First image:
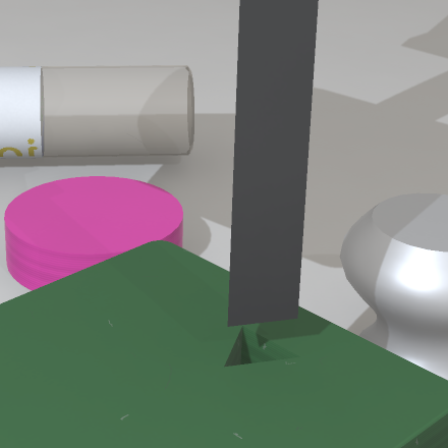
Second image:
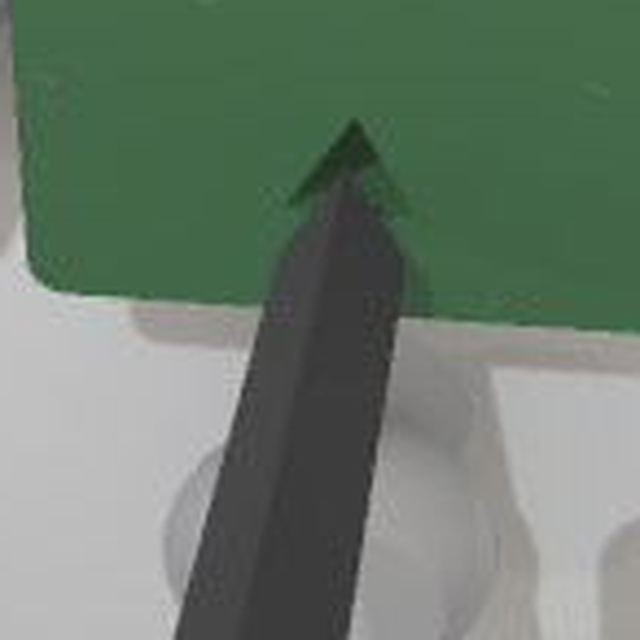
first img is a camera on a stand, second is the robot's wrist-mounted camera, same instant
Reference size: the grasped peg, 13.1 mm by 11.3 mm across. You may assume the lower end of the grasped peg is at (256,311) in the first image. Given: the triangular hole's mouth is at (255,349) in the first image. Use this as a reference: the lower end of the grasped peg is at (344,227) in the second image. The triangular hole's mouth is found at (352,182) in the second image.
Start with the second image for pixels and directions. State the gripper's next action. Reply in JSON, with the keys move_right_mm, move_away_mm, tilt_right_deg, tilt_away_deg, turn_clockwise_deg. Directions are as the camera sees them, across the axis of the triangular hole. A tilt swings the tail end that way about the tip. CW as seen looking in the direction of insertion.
{"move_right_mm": -0.2, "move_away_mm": 0.0, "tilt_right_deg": 0, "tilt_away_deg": 0, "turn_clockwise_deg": 0}
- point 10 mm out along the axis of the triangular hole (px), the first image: (257,301)
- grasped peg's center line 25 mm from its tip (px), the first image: (262,185)
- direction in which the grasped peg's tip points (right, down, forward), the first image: [-0.02, 0.93, 0.38]
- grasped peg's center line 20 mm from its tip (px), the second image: (314,362)
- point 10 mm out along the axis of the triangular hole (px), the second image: (339,240)
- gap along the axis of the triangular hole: 7.9 mm
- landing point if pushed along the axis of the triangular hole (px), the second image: (354,182)
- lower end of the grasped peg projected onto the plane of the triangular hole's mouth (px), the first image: (254,348)
